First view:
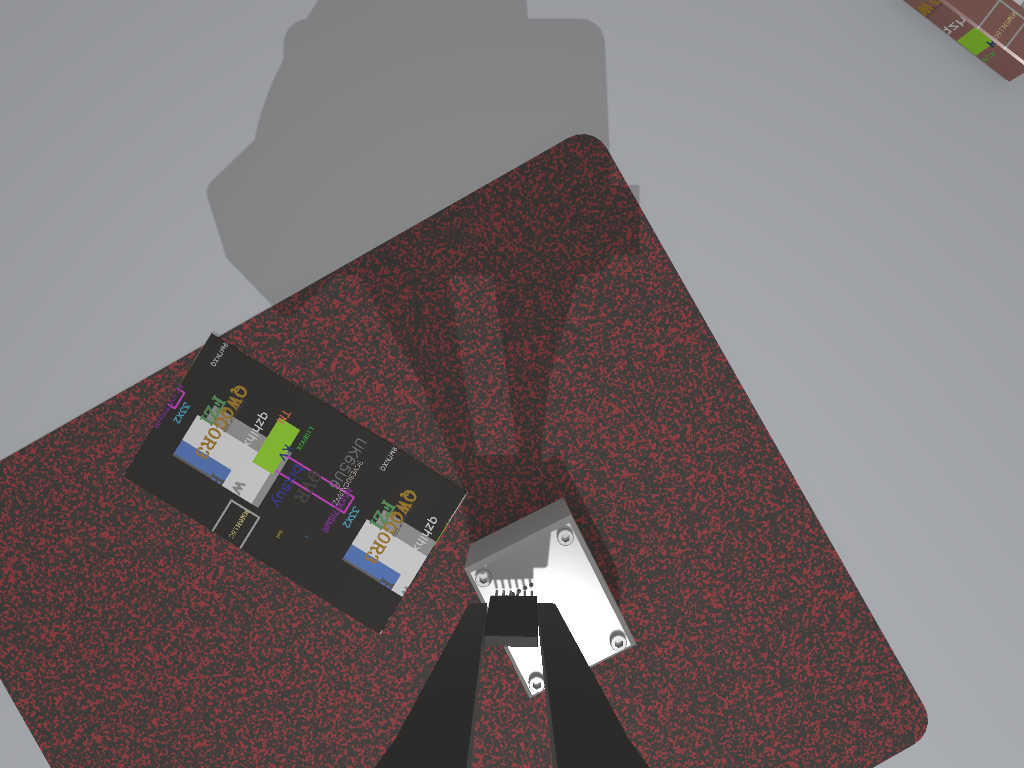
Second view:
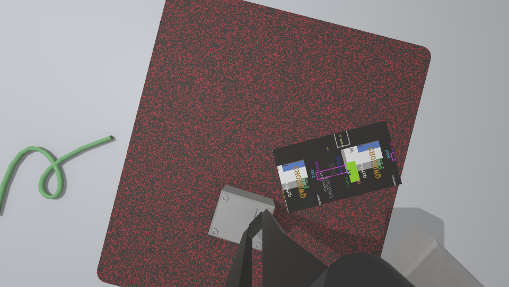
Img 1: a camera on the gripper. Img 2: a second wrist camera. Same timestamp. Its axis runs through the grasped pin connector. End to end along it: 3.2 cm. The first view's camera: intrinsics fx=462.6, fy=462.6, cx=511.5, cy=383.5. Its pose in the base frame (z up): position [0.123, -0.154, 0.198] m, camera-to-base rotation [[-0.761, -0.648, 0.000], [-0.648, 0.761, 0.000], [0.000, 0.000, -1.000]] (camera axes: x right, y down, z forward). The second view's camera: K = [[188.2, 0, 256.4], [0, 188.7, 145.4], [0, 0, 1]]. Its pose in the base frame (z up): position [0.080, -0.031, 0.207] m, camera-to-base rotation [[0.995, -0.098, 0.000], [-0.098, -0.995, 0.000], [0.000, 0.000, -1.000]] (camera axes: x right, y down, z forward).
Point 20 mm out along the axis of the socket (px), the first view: (516,620)

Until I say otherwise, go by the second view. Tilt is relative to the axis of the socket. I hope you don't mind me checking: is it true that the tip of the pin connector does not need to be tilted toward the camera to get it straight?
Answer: No
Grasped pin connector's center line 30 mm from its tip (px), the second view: (256,229)
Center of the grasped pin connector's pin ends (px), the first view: (514,591)
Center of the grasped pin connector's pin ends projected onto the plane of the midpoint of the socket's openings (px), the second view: (256,216)

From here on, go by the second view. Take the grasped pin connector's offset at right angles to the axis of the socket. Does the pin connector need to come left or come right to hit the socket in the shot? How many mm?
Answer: Left, 1.1 mm

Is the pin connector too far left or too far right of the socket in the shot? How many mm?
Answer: Right, 1.1 mm
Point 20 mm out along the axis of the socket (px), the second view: (255,224)

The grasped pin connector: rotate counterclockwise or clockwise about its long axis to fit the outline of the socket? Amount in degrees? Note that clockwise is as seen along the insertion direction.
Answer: Counterclockwise, 27°

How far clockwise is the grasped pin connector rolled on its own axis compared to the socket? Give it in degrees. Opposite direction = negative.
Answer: +27
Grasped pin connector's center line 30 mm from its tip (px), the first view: (510,638)
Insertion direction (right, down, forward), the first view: [0.00, 0.00, 1.00]
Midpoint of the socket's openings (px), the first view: (515,592)
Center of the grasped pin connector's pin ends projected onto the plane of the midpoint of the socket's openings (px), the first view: (514,589)
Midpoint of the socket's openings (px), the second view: (255,216)
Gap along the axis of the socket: 1.4 mm

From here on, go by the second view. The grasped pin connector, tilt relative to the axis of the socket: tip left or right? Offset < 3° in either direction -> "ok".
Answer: ok
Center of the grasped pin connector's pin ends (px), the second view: (256,216)
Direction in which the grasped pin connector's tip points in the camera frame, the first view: [0.04, -0.02, 1.00]

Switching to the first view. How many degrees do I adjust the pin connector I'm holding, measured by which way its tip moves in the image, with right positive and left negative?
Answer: -2°

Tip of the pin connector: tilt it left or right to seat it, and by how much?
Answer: Left by 2°
